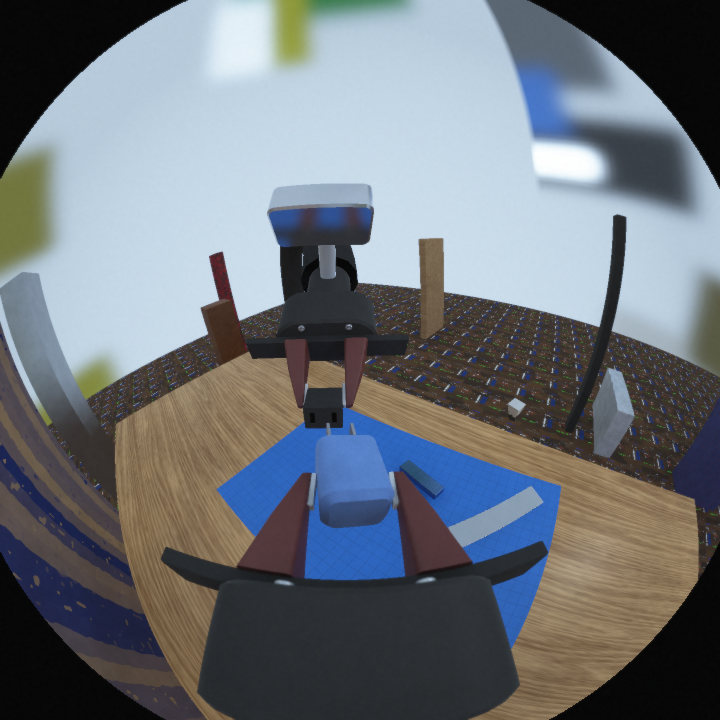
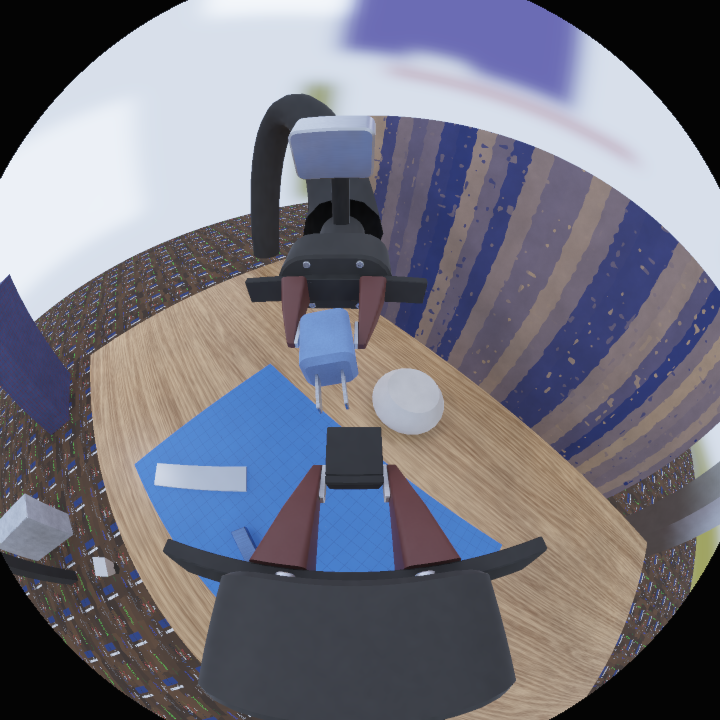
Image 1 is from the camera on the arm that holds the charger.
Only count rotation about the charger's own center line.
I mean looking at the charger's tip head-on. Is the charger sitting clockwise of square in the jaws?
No
